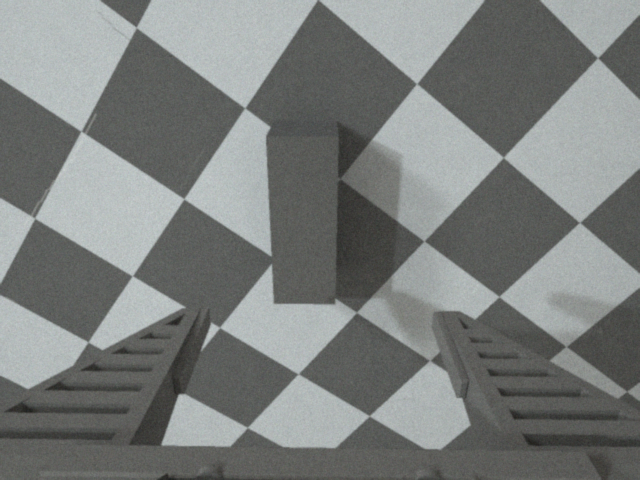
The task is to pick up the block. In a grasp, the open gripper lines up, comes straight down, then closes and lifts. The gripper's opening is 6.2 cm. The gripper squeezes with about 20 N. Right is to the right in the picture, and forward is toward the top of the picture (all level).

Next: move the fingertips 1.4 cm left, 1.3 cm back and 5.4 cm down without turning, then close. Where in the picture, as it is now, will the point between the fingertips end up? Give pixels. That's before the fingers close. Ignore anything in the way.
[286, 267]

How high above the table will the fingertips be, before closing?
1.6 cm

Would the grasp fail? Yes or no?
No
